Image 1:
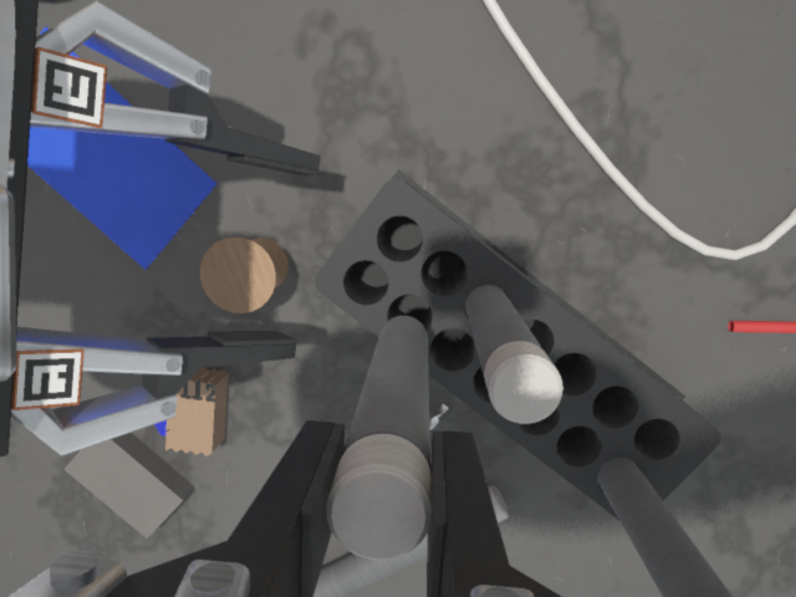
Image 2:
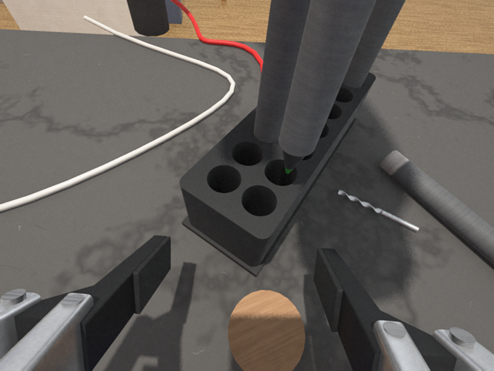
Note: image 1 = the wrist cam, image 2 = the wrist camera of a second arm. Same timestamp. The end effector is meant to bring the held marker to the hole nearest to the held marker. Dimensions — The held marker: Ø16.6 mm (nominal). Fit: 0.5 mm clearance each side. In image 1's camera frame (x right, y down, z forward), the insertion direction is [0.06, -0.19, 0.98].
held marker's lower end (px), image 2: [287, 172]
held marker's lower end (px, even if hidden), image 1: [405, 324]
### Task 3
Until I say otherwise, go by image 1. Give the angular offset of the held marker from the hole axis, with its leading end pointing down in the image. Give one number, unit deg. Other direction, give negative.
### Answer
1
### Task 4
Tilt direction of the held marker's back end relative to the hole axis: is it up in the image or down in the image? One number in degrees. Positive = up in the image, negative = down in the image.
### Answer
1
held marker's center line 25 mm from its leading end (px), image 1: [403, 341]
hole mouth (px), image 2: [280, 172]
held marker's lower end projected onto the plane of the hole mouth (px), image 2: [286, 174]
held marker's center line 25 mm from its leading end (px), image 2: [298, 137]
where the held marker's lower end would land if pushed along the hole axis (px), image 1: [405, 323]
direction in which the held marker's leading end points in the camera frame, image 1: [0.05, -0.18, 0.98]
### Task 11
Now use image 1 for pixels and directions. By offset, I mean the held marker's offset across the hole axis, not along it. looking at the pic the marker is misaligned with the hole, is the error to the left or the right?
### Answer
to the left
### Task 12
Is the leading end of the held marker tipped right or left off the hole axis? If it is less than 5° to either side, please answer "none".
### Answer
none
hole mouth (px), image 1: [409, 316]
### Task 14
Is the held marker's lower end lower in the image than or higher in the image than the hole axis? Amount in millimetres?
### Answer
3 mm lower
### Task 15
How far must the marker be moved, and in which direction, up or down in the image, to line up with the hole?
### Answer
3 mm up
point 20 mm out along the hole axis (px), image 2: [289, 146]
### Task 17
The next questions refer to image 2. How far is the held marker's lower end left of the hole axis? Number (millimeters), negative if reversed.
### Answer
-3
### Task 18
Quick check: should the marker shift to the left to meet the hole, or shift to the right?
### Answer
It should shift to the left.
